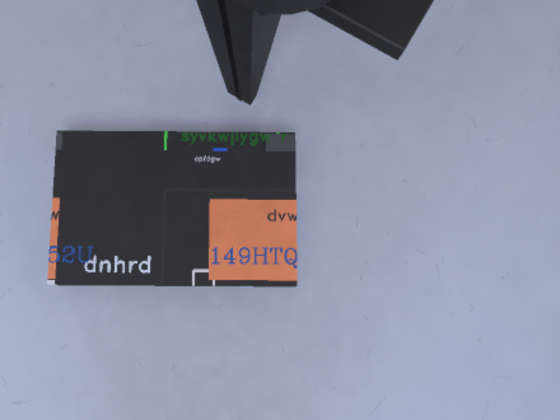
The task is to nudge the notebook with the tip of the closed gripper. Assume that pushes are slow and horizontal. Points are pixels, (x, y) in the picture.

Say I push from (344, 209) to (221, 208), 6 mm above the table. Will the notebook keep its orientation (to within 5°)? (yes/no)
yes

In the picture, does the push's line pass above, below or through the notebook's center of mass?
Through it

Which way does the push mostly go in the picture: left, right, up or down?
left
